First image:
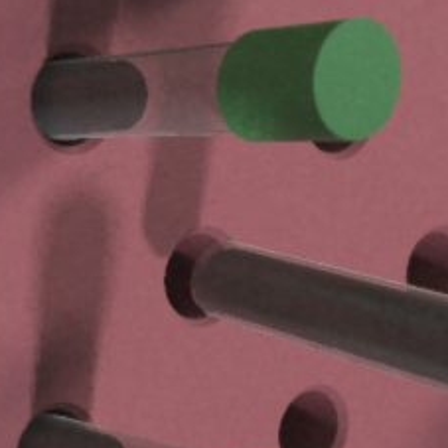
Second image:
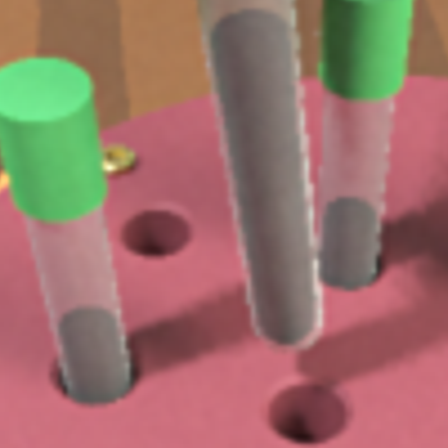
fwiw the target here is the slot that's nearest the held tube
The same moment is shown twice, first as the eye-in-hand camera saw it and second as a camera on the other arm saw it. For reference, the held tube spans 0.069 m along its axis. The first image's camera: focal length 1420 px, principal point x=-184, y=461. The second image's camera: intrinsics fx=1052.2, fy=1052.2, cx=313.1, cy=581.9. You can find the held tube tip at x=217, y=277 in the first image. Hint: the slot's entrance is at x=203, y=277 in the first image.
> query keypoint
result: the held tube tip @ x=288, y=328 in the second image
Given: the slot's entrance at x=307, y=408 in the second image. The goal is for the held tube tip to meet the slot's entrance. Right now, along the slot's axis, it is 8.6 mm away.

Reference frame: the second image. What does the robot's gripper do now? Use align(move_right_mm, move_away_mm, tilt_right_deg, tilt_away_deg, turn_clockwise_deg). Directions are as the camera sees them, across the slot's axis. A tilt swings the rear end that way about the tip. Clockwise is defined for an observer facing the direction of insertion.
align(2.6, -5.0, 6, 5, 0)

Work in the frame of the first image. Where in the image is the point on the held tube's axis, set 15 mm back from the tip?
x=322, y=307

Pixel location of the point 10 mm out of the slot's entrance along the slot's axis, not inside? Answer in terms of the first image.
x=266, y=283

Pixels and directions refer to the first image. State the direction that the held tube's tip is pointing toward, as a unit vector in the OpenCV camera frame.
[-0.45, -0.31, 0.84]

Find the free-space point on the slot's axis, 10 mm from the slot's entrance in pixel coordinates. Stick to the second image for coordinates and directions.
x=309, y=351

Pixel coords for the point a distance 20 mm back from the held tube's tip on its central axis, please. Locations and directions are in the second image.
x=271, y=198

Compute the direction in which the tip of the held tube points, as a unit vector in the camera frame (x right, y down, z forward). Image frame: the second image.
[0.07, 0.45, 0.89]

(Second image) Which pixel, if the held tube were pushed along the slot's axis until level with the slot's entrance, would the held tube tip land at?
x=287, y=377

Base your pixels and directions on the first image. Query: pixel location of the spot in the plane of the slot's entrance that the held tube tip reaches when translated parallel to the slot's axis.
x=165, y=272
